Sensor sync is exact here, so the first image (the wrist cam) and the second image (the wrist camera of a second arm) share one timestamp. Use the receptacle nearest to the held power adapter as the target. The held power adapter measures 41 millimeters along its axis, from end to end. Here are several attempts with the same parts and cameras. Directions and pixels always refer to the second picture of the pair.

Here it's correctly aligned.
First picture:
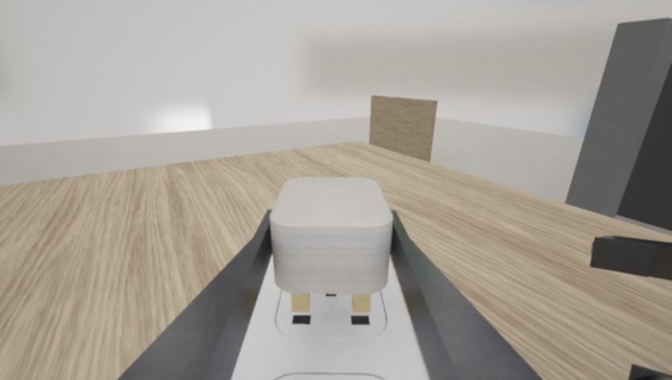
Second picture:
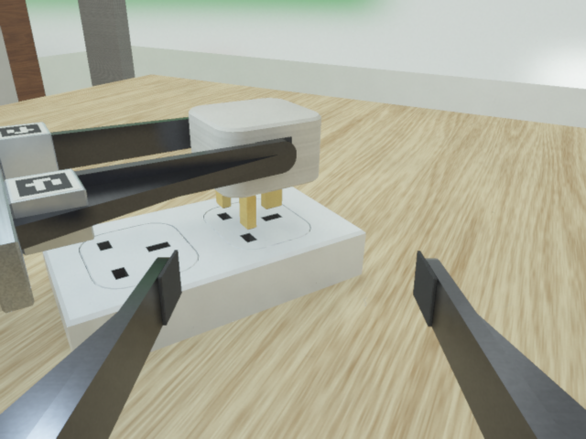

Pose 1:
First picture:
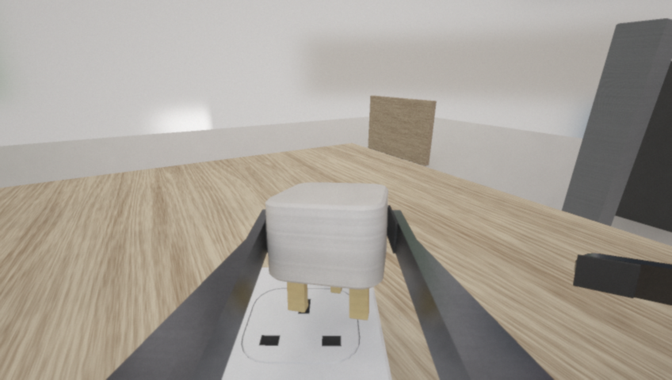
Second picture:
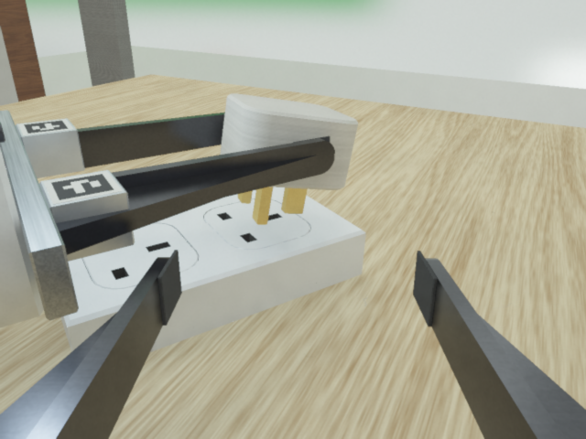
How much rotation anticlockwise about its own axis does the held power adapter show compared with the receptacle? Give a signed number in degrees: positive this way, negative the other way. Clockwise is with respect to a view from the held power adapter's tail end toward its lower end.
-13
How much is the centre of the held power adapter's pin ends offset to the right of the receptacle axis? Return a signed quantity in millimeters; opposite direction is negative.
+7.3
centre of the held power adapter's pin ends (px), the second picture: (274, 211)
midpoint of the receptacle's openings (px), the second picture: (256, 221)
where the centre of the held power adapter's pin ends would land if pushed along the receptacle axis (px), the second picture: (274, 231)
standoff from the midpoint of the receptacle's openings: 8.8 mm

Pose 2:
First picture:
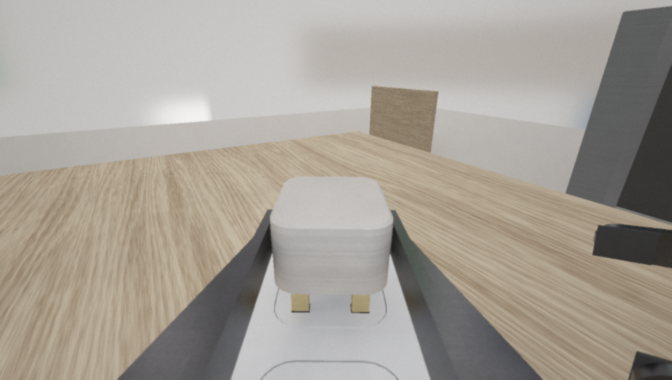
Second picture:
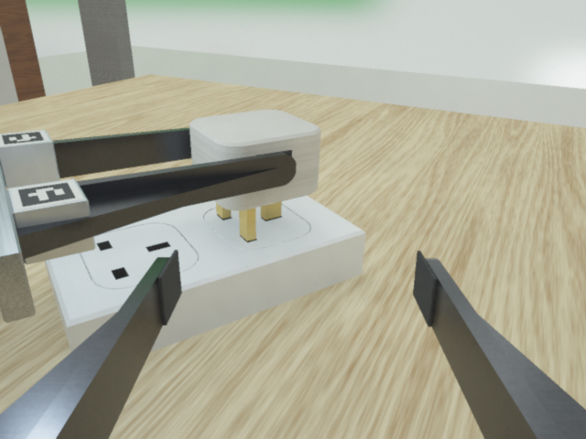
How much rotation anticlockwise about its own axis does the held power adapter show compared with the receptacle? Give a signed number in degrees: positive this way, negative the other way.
0
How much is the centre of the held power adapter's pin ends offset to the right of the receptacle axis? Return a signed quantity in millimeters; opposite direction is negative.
-0.2
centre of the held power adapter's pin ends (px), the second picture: (255, 220)
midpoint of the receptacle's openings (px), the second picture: (256, 221)
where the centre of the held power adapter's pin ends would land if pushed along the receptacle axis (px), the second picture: (255, 221)
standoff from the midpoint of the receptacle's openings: 0.2 mm

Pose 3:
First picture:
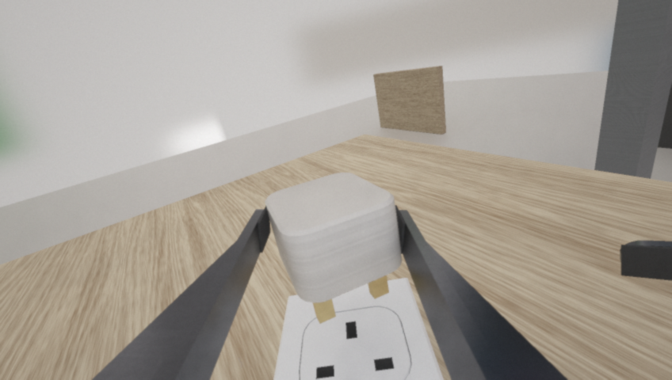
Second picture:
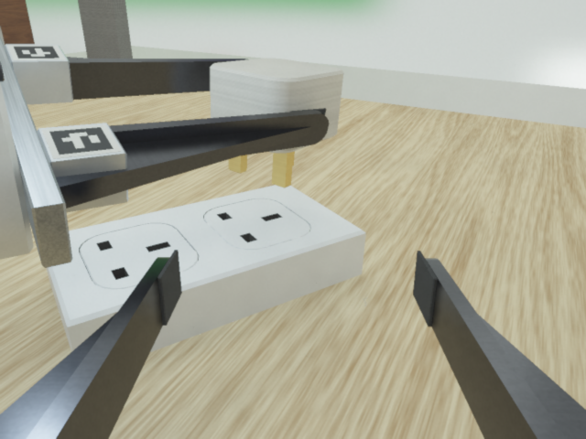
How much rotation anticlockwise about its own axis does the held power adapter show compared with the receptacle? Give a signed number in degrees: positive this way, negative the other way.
+22
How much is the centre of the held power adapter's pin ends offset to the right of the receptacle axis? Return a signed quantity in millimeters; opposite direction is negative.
+7.3
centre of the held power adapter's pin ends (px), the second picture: (273, 172)
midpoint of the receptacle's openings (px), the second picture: (256, 221)
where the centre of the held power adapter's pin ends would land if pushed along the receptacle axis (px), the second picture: (273, 217)
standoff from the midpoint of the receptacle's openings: 20.7 mm
